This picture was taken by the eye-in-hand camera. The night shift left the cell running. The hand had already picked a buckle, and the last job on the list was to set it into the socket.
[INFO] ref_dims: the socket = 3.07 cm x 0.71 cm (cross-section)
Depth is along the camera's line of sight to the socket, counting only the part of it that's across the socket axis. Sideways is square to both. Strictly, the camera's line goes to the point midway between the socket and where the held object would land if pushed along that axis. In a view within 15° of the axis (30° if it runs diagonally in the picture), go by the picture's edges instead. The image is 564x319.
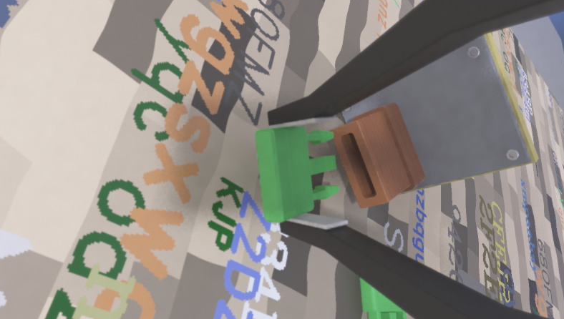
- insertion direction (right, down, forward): [0.62, -0.26, 0.74]
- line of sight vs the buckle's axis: 28°
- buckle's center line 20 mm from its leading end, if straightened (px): (304, 175)
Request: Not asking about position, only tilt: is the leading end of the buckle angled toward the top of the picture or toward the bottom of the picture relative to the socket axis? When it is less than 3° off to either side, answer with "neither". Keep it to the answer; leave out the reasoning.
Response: down
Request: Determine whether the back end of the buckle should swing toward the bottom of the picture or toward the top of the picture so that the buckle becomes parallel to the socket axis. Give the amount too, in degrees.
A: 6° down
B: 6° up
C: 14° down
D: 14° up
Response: A
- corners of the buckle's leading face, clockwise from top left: (321, 133), (333, 131), (339, 191), (327, 192)
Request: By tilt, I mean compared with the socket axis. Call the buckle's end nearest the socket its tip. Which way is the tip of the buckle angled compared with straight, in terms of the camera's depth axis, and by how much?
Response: Away from the camera, 8°
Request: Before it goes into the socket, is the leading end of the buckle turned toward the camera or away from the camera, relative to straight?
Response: away
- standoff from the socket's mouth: 12.5 mm
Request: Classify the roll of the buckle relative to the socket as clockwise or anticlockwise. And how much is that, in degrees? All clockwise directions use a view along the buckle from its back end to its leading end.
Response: 13° clockwise
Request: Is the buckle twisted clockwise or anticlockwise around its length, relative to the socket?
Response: clockwise
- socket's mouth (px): (358, 165)
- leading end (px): (330, 162)
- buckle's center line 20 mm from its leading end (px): (307, 167)
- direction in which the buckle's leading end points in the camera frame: [0.57, -0.11, 0.82]
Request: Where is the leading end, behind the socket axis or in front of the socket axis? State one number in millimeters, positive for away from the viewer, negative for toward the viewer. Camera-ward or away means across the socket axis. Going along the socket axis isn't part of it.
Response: 3.8
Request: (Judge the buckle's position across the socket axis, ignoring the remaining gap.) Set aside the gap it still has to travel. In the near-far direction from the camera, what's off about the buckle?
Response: It's too far from the camera.
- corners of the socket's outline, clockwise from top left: (339, 136), (352, 131), (377, 195), (364, 199)
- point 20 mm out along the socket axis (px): (335, 178)
